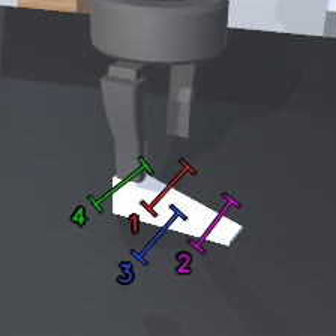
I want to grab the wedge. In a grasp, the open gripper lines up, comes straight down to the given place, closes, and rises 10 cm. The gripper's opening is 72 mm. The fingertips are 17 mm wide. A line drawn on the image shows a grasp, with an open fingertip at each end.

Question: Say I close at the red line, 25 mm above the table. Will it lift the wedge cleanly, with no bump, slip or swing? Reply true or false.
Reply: false
